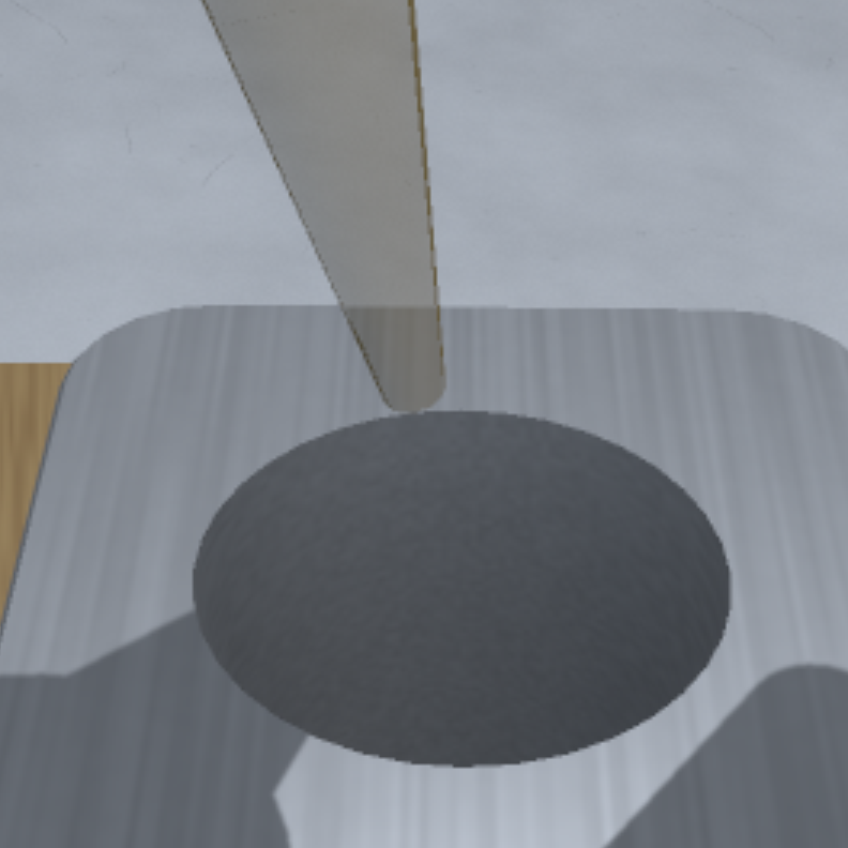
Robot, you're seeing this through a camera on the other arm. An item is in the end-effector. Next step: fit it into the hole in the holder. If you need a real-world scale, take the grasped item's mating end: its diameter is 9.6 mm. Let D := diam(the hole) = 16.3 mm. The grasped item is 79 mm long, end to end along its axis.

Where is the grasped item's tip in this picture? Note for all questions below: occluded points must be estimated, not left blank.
(413, 389)
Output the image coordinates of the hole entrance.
(462, 571)
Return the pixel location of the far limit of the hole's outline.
(460, 410)
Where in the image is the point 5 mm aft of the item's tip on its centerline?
(378, 252)
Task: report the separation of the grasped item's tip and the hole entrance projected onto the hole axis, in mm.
4 mm
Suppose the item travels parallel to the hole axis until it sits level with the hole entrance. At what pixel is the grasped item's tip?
(414, 506)
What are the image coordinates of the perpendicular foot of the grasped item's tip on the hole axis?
(464, 453)
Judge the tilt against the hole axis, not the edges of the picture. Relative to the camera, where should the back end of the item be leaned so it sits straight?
Away from the camera
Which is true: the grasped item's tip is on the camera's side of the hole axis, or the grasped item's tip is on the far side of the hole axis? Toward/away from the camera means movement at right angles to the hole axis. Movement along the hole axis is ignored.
Far side
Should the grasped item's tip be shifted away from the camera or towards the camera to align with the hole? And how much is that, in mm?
Towards, 3 mm
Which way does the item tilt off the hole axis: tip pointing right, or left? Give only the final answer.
Right
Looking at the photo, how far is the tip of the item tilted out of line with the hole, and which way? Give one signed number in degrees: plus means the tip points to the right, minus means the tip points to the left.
11°
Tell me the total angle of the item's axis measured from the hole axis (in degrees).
14°
